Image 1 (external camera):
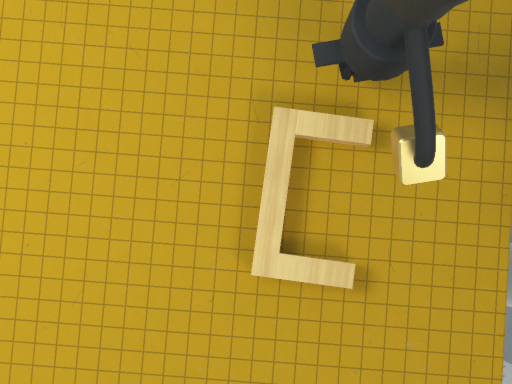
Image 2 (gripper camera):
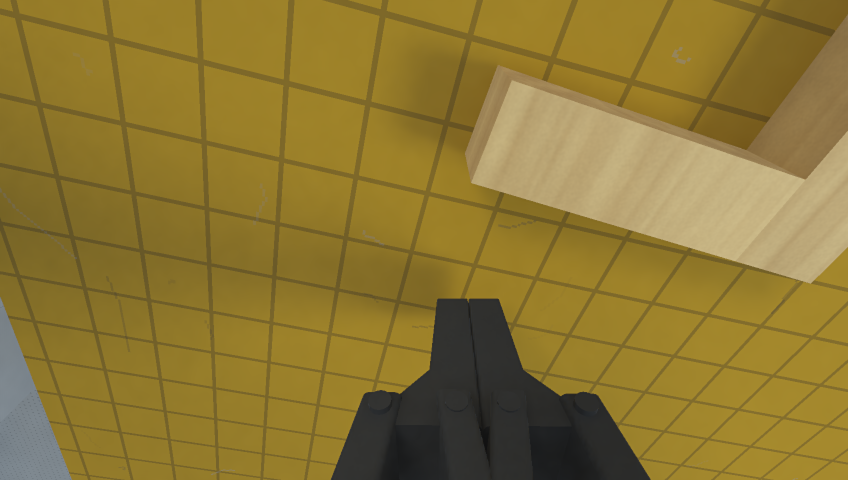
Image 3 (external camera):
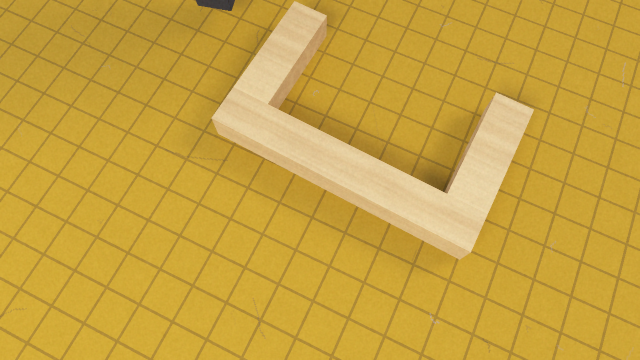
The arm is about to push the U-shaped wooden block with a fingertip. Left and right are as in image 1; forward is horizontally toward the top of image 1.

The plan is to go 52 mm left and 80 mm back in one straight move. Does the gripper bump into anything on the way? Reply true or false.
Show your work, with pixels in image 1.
Path of the gripper's tip: (361, 69) to (303, 159)
Height above the table: 13 mm to 13 mm
After 36 mm, a finger hits the U-shaped wooden block at (333, 114).
Answer: true
